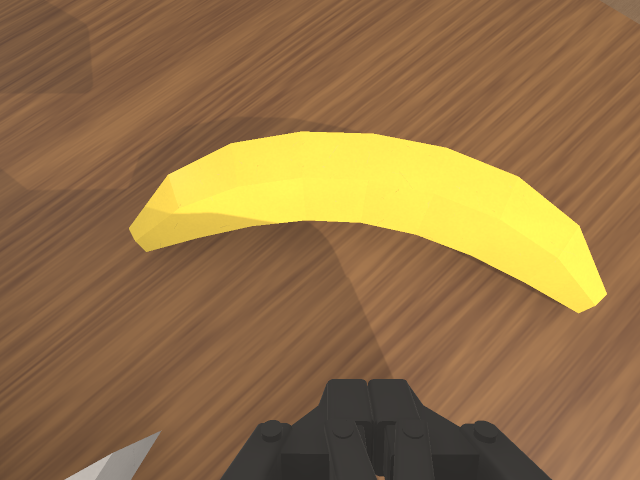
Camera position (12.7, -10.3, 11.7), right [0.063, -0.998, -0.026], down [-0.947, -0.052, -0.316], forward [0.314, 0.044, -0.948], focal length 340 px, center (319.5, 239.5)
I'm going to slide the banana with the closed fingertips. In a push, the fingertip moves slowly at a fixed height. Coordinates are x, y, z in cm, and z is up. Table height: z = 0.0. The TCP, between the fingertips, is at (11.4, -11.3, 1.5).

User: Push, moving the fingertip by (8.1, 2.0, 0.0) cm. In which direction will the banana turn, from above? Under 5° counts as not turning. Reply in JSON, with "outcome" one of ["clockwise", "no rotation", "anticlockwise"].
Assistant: {"outcome": "clockwise"}

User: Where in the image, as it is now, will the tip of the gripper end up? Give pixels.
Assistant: (313, 144)

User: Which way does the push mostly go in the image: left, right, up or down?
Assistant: up

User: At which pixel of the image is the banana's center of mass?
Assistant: (363, 198)

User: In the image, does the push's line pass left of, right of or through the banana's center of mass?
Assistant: Left of it
